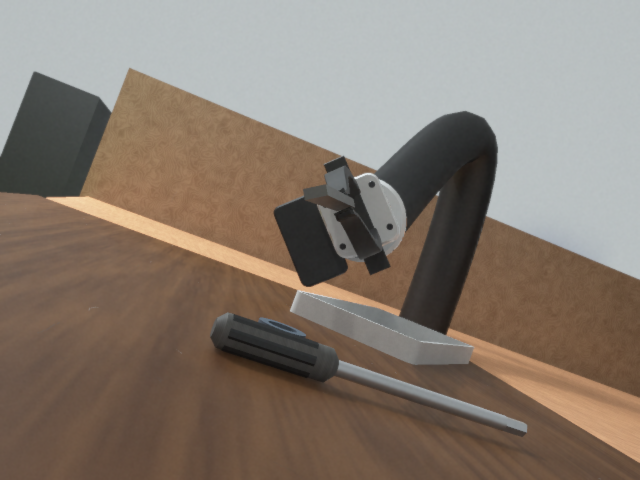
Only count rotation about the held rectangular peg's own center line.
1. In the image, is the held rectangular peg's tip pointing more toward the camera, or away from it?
toward
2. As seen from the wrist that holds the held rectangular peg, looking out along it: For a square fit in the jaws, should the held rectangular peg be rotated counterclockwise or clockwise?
clockwise
